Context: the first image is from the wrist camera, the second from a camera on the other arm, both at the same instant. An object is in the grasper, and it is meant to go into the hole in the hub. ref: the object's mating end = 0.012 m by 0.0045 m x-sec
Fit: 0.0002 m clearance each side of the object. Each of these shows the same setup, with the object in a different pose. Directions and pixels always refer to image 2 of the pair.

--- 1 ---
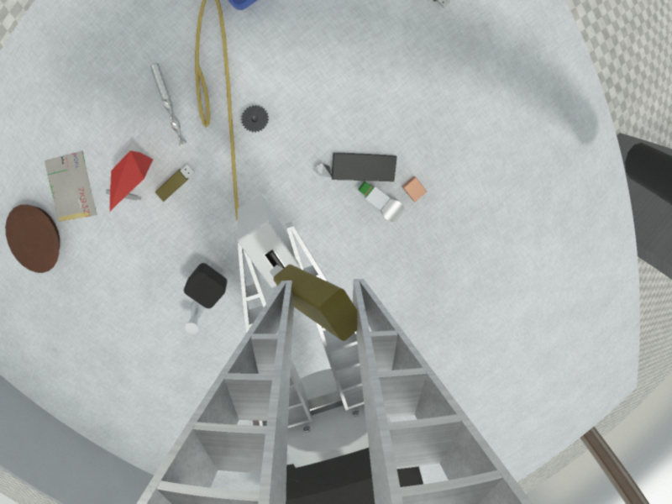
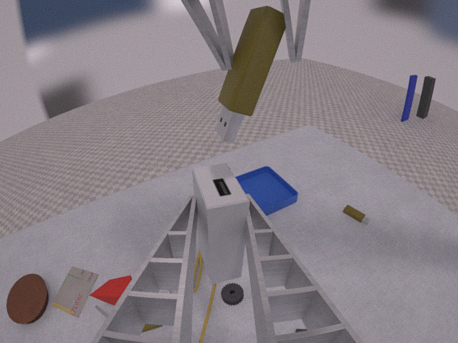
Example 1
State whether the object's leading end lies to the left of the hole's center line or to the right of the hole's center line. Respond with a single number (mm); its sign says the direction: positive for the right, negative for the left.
+0.6
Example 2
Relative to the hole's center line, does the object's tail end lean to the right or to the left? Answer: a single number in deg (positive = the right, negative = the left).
+18
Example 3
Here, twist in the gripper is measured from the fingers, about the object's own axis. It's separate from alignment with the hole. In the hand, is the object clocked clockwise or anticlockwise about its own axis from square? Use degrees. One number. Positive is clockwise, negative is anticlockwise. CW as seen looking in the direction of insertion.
-32
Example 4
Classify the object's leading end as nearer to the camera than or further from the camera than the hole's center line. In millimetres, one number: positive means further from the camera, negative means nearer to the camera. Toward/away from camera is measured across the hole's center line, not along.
+2.1

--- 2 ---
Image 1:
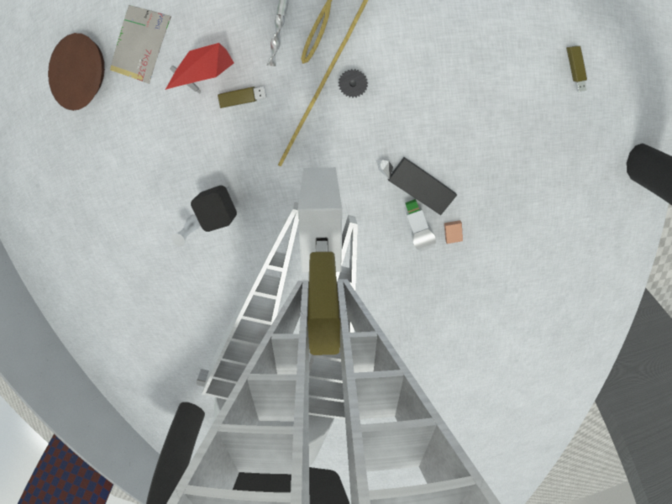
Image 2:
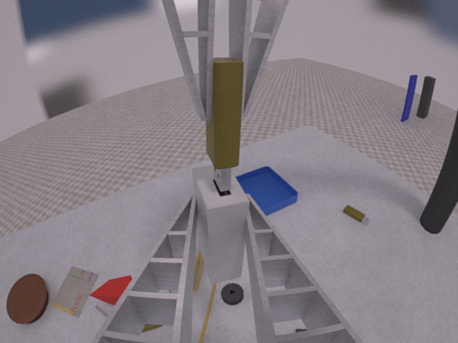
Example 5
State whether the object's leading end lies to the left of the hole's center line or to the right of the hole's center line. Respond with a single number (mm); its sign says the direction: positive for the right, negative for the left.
0.0
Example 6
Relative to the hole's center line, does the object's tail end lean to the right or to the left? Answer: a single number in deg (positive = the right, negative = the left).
0
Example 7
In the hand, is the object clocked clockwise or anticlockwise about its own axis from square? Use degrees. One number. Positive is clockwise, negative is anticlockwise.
0
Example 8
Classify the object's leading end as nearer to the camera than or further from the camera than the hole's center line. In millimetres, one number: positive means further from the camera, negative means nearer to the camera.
0.0

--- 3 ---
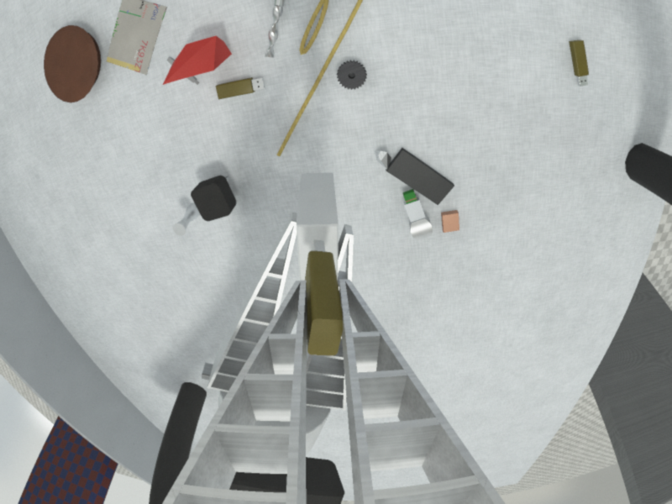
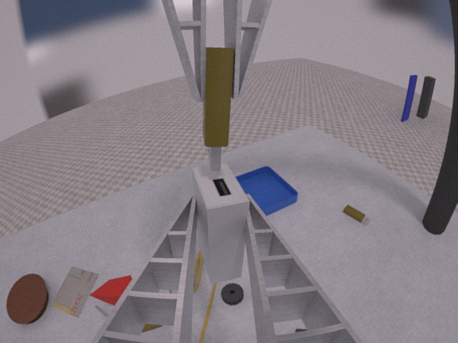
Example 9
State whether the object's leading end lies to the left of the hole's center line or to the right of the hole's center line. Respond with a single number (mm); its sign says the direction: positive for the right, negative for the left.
-3.3
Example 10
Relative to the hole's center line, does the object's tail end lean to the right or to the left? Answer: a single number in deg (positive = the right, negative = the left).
+2
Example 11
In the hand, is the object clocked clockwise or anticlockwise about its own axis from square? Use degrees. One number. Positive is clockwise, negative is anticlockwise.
+9
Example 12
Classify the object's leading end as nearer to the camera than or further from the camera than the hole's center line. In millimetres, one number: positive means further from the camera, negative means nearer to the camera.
+9.0

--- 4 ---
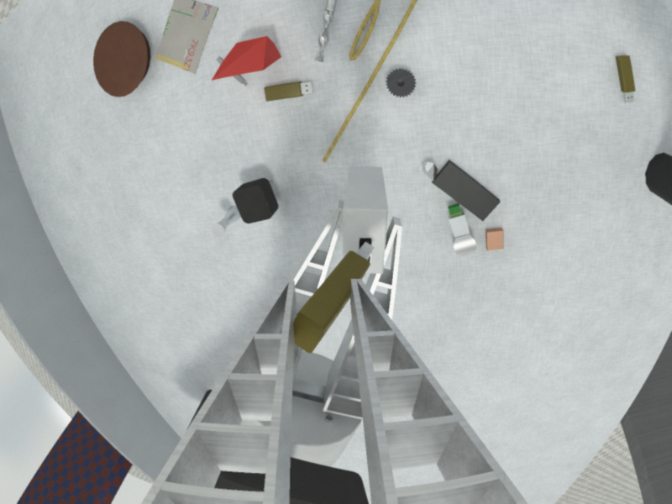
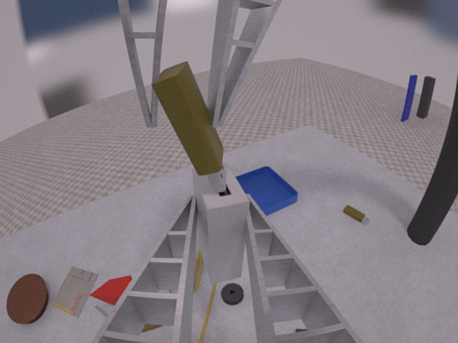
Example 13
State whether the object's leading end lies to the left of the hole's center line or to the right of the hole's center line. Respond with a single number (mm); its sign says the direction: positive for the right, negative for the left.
-0.1
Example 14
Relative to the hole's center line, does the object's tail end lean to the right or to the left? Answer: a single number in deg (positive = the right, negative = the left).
-19
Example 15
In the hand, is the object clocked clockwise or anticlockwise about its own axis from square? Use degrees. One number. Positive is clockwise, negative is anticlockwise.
+21
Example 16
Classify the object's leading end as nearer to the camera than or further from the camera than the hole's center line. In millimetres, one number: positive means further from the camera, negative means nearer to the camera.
-0.1
